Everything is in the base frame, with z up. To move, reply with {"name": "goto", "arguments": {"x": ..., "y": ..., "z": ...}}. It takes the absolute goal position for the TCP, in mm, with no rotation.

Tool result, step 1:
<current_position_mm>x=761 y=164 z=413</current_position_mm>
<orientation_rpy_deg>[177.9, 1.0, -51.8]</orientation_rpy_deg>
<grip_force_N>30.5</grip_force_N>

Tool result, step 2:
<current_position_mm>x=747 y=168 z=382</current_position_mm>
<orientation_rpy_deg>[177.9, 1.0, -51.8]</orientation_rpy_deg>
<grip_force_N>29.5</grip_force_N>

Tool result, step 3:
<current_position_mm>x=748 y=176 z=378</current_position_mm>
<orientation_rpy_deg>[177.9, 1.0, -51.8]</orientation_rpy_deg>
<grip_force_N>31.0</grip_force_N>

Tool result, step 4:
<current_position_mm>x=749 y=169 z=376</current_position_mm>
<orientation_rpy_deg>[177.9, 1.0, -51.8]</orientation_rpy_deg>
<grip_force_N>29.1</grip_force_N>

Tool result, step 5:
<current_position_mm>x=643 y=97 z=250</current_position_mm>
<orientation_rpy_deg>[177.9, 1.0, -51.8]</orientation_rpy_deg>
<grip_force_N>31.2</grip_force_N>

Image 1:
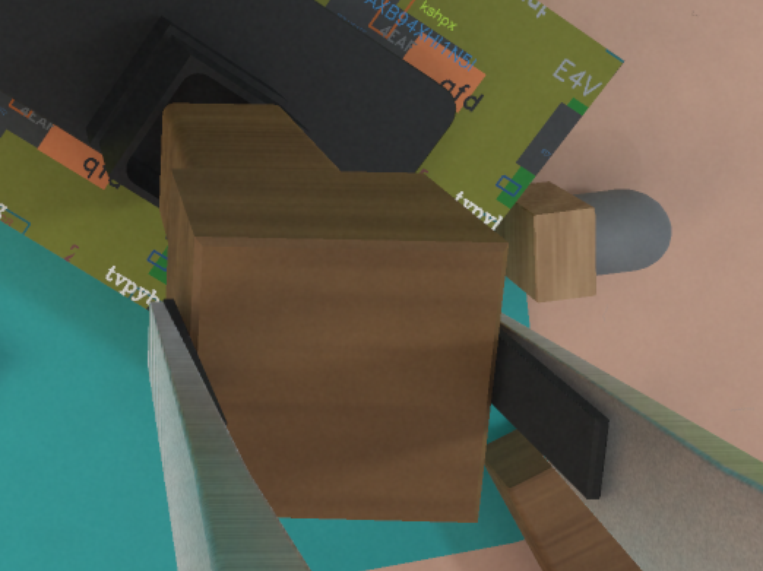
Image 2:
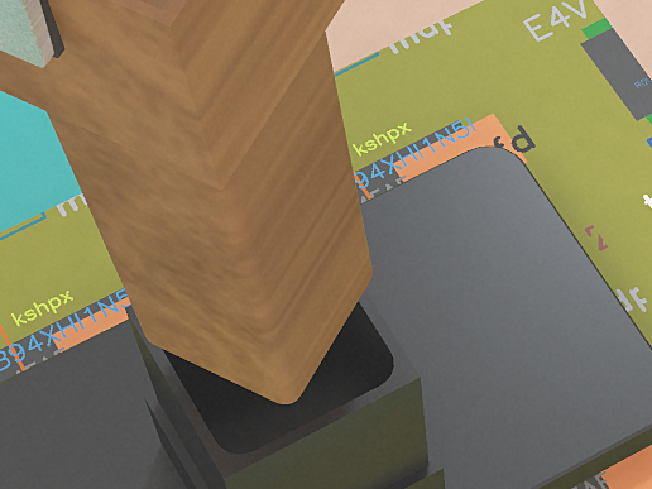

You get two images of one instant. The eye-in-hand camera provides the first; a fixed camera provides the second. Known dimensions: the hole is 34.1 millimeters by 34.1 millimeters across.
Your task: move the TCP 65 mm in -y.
{"name": "goto", "arguments": {"x": 643, "y": 32, "z": 250}}
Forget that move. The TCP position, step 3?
x=748 y=176 z=378
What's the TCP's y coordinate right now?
97
